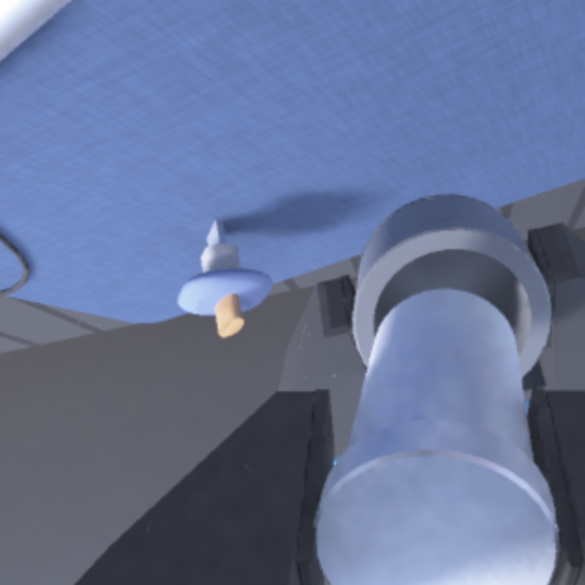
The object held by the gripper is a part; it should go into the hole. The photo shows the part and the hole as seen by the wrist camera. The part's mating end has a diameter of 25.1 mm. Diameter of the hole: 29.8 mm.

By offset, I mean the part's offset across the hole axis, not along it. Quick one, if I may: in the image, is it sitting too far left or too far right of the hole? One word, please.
left
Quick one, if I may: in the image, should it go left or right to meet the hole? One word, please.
right
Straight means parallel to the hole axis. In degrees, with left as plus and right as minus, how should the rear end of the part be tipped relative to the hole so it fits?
-5.1°
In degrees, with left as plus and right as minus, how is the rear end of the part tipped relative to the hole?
+5.1°
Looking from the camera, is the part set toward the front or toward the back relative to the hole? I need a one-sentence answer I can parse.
It is set toward the back.
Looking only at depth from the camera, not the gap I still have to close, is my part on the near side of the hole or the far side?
It's on the far side.
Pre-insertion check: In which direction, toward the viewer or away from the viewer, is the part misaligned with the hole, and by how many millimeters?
Away from the viewer, 1 mm
